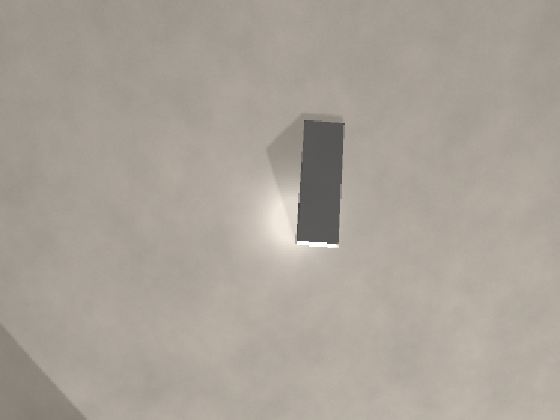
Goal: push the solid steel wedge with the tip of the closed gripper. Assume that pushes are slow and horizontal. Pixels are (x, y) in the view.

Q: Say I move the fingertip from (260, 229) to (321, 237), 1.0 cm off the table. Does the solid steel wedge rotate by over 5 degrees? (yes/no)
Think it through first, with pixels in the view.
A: In the view, it goes mostly right.
The center of mass is at (318, 202).
The push's line passes below the center of mass.
Pushing right, below the center of mass, turns it counterclockwise.
Answer: yes
